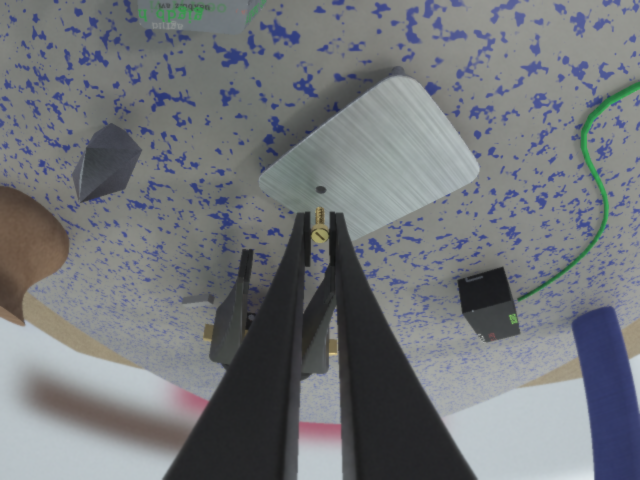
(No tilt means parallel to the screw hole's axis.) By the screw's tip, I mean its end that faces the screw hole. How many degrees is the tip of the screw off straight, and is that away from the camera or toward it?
18°, away from the camera
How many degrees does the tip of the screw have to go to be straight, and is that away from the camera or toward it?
18°, toward the camera
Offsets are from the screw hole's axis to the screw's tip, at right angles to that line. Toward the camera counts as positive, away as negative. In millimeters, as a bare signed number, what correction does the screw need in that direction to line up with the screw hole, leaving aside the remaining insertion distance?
5
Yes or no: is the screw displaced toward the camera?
No
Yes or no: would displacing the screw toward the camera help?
Yes
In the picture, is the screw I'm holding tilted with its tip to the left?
Yes
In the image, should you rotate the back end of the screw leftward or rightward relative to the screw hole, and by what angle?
Leftward, 3°
